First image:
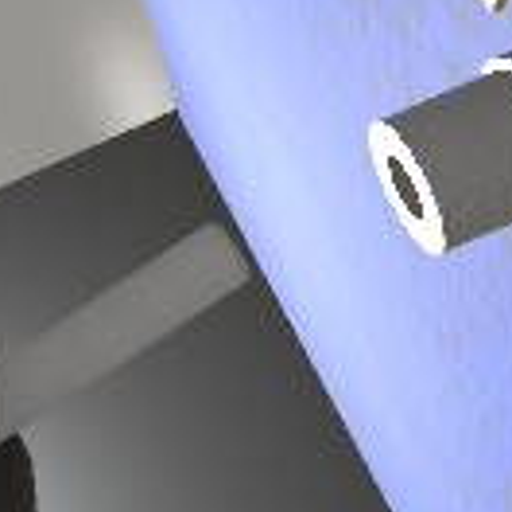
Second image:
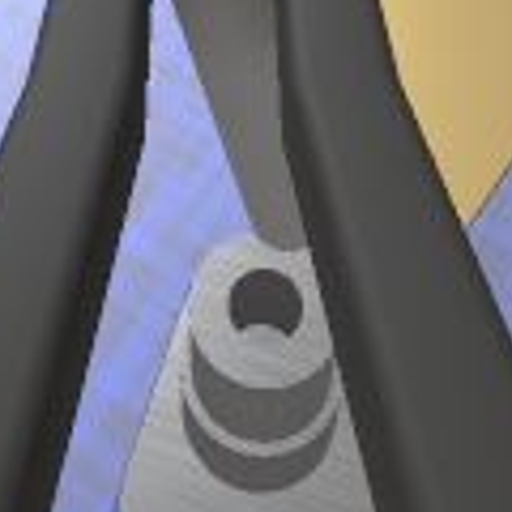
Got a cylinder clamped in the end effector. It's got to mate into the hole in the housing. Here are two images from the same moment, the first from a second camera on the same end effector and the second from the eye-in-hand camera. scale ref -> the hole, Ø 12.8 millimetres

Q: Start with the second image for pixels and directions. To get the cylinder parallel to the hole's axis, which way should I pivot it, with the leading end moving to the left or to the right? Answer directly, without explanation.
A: Left
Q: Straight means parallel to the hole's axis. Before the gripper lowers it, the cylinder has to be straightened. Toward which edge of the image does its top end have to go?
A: Right
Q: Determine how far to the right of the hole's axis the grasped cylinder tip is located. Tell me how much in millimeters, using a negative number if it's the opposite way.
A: 3
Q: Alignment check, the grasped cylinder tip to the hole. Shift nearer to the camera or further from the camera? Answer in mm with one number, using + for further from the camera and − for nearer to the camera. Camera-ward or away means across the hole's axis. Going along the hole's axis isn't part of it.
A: 1
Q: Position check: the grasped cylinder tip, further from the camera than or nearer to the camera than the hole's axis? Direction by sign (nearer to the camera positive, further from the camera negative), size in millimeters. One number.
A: 1
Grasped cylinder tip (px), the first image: [235, 247]
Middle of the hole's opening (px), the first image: [405, 188]
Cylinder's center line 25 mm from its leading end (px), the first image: [121, 322]
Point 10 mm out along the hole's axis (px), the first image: [353, 210]
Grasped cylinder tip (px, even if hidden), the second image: [291, 215]
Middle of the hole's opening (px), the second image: [265, 305]
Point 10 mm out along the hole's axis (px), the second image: [267, 278]
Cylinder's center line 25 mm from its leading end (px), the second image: [264, 125]
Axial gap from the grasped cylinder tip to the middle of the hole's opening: 32 mm
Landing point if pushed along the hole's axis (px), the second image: [283, 311]
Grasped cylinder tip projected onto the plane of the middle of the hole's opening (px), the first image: [402, 175]
